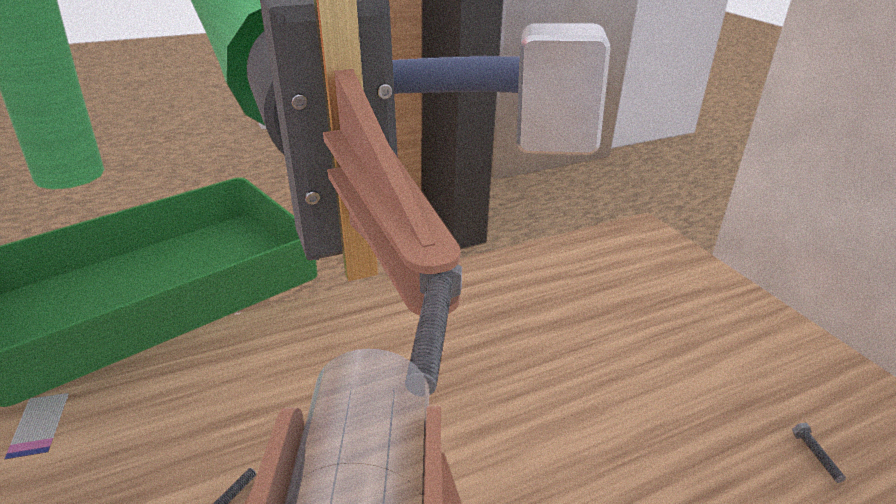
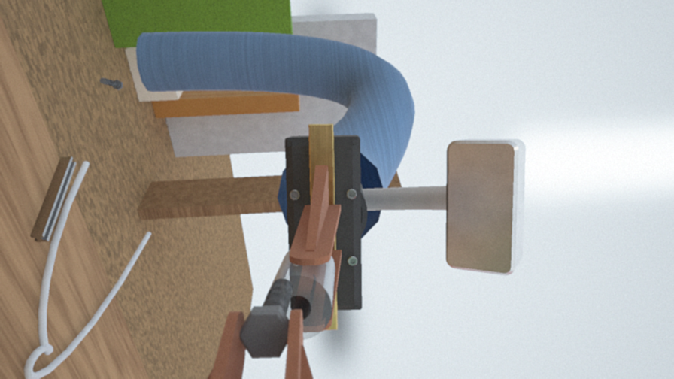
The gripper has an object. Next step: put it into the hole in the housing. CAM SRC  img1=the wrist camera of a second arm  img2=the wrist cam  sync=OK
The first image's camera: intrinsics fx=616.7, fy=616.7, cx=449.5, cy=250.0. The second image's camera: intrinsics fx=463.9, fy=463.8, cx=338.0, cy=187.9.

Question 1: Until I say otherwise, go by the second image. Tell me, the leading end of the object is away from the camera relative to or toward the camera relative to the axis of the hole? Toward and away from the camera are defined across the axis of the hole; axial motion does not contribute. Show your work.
The second image: leading end at x=282, y=288, hole at x=297, y=308
The first image: leading end at x=420, y=385, hole at x=372, y=393
Let g be the gap along the axis, d the offset away from the second image's camera, and s the offset to the right in the second image
s ≈ -5.8 mm
In the second image it looks -3.9 mm out along the axis: 0.4 g + 0.91 d + 0.05 s = -3.9
In the first image it looks 2.4 mm out along the axis: 0.68 g - 0.35 d + 0.65 s = 2.4
Solving: g = 5.7 mm, d = -6.5 mm
Answer: toward
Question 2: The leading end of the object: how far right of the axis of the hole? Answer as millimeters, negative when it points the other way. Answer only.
-5.8
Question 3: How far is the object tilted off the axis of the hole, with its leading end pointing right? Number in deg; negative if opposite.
-1
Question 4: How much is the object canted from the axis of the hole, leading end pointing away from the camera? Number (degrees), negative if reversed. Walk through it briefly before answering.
If it were straight, the object would be seen about 22° from end-on
It's seen about 15° from end-on
Its rear end leans 22 - 15 = 7° toward the camera, so its leading end points away from the camera
Answer: 7
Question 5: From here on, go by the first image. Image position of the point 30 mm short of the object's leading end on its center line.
x=438, y=290
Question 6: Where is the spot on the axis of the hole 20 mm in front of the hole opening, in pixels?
x=381, y=324
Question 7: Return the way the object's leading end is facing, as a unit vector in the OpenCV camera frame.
[-0.10, 0.53, -0.84]
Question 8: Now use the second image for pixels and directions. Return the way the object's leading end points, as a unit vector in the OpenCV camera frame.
[-0.03, -0.03, 1.00]
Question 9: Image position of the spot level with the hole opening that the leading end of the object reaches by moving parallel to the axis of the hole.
x=285, y=281
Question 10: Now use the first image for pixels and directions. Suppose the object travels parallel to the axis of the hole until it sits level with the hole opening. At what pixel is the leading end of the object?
x=419, y=408
